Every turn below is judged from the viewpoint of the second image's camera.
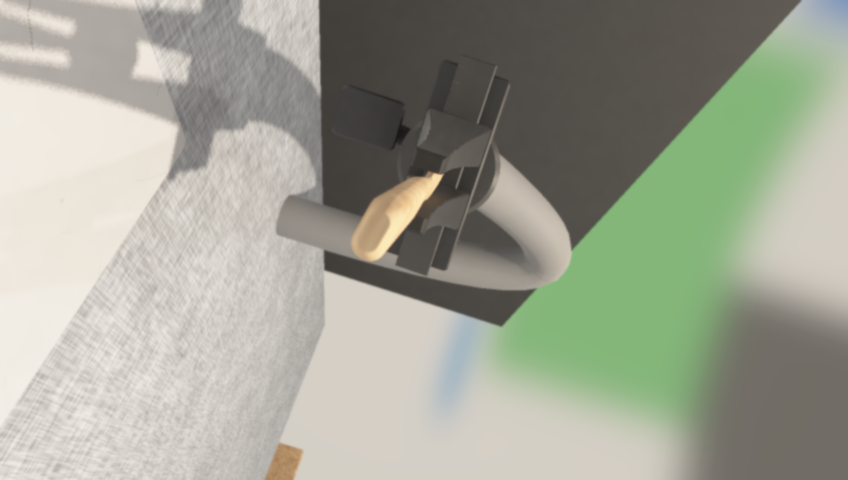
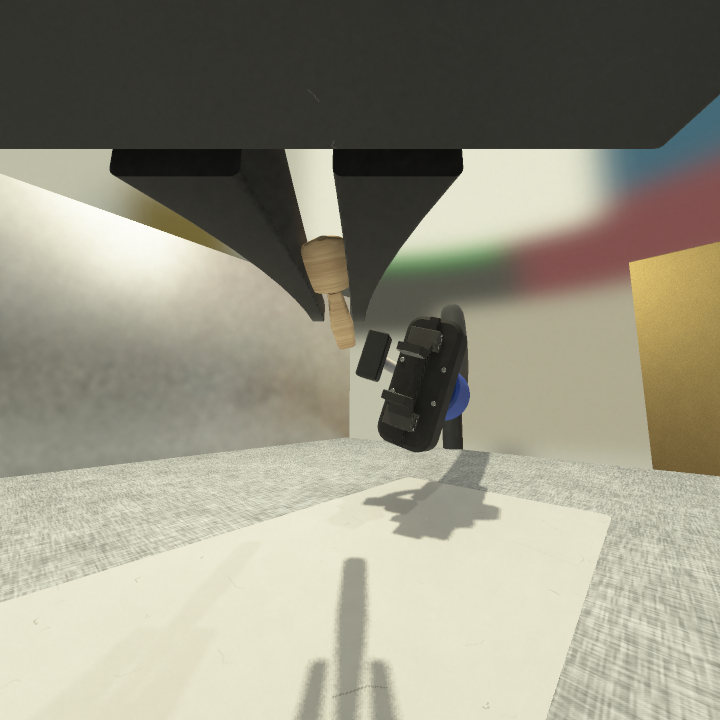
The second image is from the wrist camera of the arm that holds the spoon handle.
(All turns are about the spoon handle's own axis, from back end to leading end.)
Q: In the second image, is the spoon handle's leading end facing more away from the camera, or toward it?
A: Away
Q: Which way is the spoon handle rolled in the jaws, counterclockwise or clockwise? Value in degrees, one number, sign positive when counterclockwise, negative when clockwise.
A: 13
